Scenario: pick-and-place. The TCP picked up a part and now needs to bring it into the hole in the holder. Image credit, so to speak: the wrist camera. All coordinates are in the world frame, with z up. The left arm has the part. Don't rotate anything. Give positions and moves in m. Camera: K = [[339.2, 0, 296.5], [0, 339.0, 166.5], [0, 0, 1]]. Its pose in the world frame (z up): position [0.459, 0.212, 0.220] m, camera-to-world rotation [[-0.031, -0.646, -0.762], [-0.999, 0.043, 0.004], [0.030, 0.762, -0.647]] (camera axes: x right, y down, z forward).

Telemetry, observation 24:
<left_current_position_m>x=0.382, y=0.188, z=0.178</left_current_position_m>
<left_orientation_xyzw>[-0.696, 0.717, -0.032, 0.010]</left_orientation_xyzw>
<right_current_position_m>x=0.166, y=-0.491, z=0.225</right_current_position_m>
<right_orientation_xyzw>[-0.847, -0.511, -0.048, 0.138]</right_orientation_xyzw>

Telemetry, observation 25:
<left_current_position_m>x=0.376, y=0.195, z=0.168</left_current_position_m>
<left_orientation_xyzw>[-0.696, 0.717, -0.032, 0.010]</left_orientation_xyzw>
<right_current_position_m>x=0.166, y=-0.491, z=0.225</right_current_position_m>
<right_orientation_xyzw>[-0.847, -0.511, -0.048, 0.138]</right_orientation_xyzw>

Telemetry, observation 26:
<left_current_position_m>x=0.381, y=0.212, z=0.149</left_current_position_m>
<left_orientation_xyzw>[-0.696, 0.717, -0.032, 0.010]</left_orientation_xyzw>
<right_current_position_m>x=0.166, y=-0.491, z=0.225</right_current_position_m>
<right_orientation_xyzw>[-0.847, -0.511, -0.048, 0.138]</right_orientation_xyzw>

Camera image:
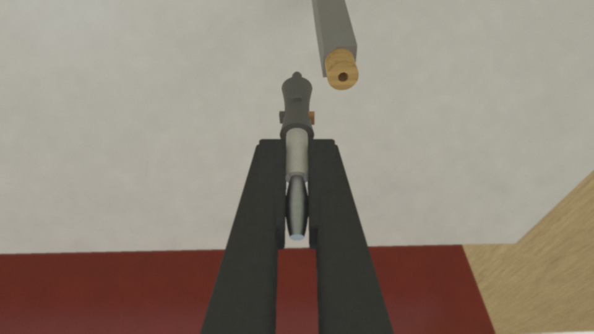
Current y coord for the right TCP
-0.491
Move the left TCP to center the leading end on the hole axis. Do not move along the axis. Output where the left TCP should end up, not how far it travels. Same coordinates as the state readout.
x=0.374, y=0.194, z=0.150
